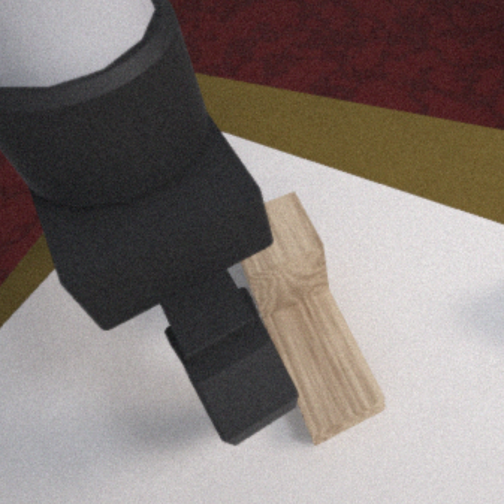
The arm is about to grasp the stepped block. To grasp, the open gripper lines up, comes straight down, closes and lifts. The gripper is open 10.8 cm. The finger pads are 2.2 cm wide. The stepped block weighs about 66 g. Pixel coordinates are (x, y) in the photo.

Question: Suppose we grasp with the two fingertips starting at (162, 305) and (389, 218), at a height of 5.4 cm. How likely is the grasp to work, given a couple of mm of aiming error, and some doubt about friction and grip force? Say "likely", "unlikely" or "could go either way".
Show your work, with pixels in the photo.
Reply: Way in: clear.
The fingers overlap it by 0.5 cm from their tips.
Width at the pads: 3.6 cm
Once gripped, the pads press on it head-on.
Weight: about 66 g
Center of mass: (294, 296), 0.4 cm horizontally from the middle of where it's gripped
The pads can hold that.
Answer: likely
